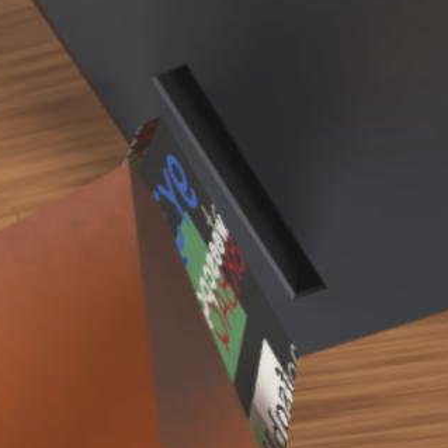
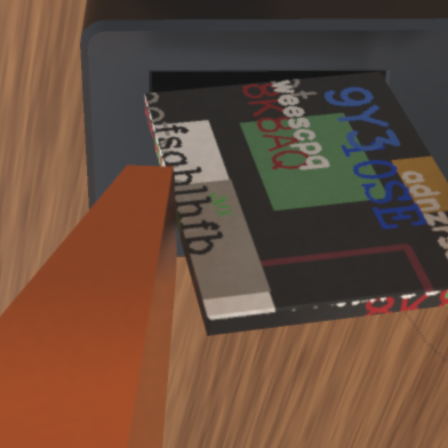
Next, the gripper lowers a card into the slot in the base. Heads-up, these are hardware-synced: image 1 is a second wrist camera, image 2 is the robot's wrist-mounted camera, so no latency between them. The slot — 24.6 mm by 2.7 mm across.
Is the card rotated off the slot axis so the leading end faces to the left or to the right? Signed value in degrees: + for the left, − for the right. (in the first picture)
-2
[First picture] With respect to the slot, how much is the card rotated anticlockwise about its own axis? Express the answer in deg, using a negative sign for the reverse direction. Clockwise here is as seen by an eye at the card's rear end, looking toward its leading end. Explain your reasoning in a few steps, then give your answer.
Across its leading end, its midline runs from [210, 247] to [232, 237]
Matched to the slot, that would run from [209, 247] to [232, 237]
So it's rolled about 0°
=> 0
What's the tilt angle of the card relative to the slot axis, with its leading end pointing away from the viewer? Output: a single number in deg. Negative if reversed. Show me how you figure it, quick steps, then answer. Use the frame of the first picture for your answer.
Leading end at [221, 242]
10 mm back along its center line: [206, 300]
If it were straight, that would be at [206, 320]
The difference has a component of 18.3 px toward the viewer
At about 9.93 px/mm, that's 18.3 / 9.93 = 1.8 mm
Its rear end leans asin(1.8 / 10) = 10° that way, so its leading end points away from the viewer
=> +10
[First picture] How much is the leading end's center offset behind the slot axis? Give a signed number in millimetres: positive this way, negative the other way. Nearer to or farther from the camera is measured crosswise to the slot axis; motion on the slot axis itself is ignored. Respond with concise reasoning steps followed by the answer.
The first picture: leading end at [221, 242], slot at [242, 187]
The second picture: leading end at [263, 90], slot at [269, 83]
Let g be the gap along the axis, d the offset away from the first picture's camera, and s the offset to the right in the first picture
s ≈ -0.9 mm
In the first picture it looks 4.7 mm out along the axis: 0.58 g + 0.82 d + 0.01 s = 4.7
In the second picture it looks 0.5 mm out along the axis: 0.46 g - 0.66 d + 0.6 s = 0.5
Solving: g = 5.2 mm, d = 2.1 mm
=> +2.1
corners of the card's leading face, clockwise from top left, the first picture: [139, 125], [162, 114], [298, 352], [275, 360]
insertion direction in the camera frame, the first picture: [0.23, -0.65, 0.72]
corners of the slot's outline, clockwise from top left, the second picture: [152, 73], [387, 71], [384, 94], [152, 95]
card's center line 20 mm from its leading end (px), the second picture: [317, 213]
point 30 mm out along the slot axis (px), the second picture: [297, 250]
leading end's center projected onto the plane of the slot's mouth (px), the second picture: [259, 67]
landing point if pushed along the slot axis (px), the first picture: [228, 205]
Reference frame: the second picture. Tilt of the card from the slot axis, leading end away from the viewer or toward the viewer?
toward
